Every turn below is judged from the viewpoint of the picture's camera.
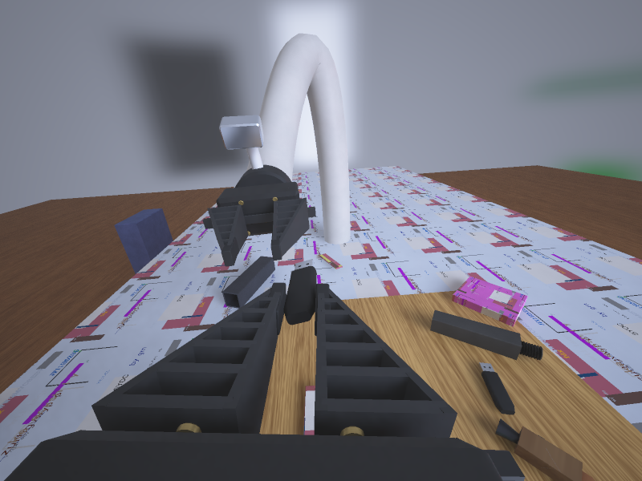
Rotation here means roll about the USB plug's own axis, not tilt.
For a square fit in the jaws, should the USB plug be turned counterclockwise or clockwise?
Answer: clockwise
